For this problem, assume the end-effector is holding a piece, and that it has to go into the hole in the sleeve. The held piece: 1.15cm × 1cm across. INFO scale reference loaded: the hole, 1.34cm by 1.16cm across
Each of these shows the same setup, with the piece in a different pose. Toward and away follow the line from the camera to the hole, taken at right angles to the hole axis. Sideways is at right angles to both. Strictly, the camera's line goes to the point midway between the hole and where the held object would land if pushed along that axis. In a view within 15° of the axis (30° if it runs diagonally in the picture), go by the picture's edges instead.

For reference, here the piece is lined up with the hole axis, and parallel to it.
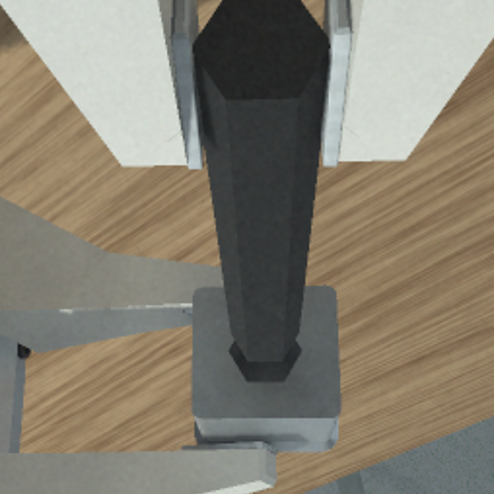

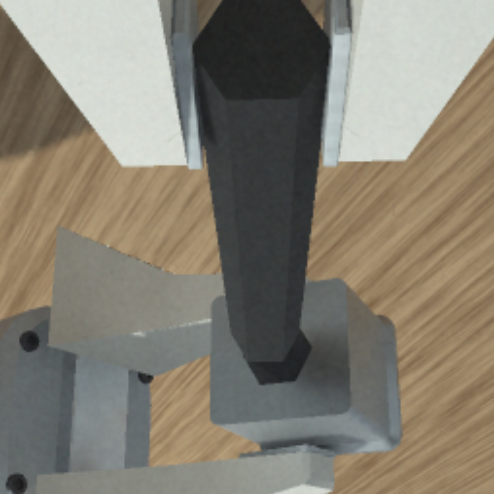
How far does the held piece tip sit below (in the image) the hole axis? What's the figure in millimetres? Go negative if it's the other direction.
0
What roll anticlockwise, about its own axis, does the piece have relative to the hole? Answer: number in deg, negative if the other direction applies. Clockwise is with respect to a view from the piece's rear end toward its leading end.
0
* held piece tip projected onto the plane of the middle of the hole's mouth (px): [286, 348]
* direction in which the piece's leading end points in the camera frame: [0.06, 0.33, 0.94]

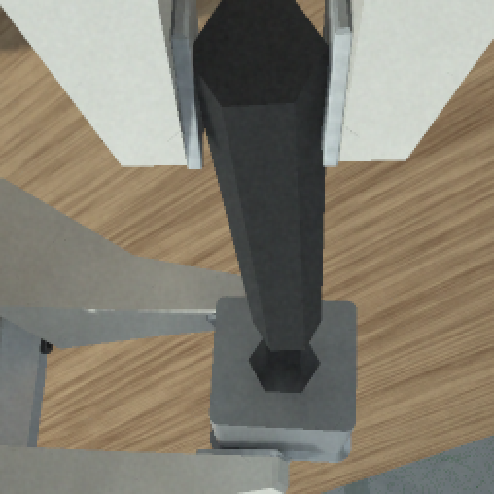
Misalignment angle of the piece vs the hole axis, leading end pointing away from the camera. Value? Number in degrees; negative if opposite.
2
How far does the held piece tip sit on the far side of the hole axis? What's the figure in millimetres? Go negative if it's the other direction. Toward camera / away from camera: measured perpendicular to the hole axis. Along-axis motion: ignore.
3
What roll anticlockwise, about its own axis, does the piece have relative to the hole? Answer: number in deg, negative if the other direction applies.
3
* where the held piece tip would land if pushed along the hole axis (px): [285, 346]
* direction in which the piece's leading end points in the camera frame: [0.11, 0.30, 0.95]

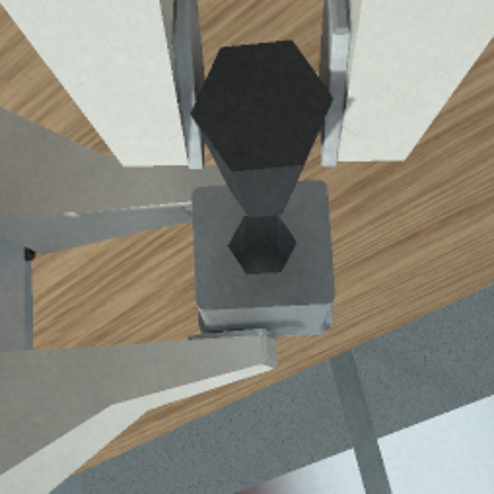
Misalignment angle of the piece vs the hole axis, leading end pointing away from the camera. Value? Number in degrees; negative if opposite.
14
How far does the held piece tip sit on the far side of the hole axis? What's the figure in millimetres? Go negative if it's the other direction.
5
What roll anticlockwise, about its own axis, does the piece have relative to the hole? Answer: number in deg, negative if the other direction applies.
2
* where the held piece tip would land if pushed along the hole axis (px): [263, 217]
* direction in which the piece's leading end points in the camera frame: [0.06, -0.04, 1.00]

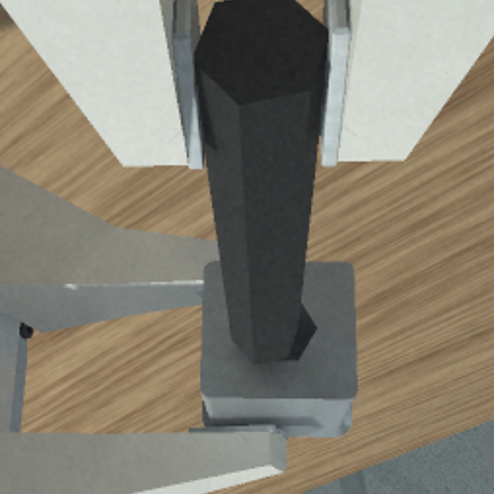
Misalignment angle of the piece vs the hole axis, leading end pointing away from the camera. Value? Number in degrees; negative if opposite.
0
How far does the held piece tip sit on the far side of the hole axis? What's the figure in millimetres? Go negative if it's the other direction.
-2
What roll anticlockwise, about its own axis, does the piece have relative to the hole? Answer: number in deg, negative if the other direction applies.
12
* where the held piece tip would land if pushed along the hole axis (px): [264, 337]
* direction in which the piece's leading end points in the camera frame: [0.06, 0.33, 0.94]

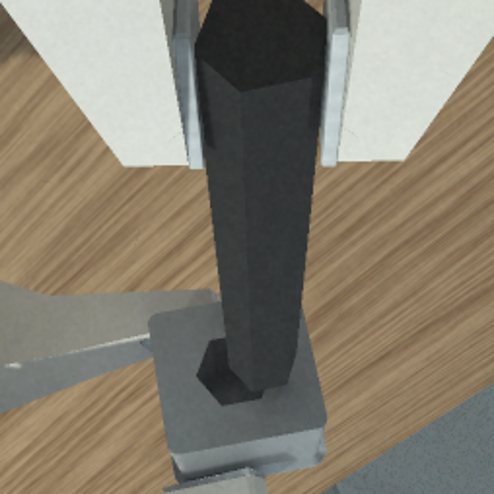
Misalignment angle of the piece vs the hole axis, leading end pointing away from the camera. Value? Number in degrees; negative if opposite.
-2
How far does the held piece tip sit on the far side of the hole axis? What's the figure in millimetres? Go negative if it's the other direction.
1
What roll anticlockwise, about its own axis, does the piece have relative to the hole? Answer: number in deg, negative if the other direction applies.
2
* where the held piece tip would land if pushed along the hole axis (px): [262, 361]
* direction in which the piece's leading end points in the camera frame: [0.06, 0.39, 0.92]

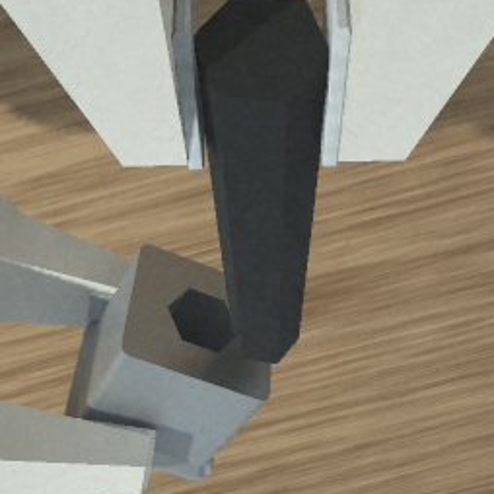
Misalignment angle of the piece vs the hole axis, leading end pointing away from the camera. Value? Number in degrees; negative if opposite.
32
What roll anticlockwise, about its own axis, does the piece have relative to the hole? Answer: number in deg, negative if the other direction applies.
-1
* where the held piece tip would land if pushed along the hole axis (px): [254, 345]
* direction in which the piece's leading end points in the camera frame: [0.06, 0.33, 0.94]

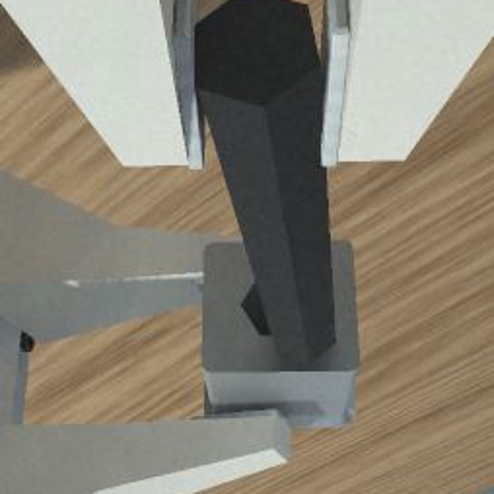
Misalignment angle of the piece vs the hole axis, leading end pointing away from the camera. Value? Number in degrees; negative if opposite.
6
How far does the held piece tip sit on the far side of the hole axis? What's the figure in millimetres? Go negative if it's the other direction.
-6
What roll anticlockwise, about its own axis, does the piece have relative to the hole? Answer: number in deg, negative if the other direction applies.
-22
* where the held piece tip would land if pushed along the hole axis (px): [303, 334]
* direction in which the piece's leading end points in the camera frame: [0.15, 0.32, 0.93]
